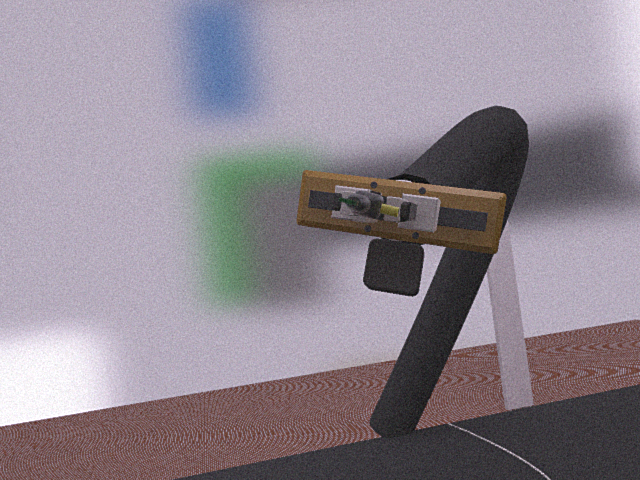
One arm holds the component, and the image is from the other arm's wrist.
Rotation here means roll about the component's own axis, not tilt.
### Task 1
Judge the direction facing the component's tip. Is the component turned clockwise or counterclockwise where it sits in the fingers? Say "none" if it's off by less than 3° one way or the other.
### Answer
Clockwise
